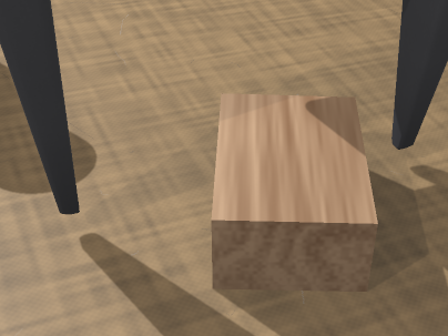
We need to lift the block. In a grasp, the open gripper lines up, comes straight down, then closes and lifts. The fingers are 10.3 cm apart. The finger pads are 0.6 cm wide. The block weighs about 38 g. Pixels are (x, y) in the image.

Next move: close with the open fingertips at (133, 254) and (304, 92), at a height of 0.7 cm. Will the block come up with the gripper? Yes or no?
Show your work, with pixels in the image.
Way in: clear.
The fingers overlap it by 1.7 cm from their tips.
They meet a corner or a slope.
That's too steep for friction to hold.
Answer: No
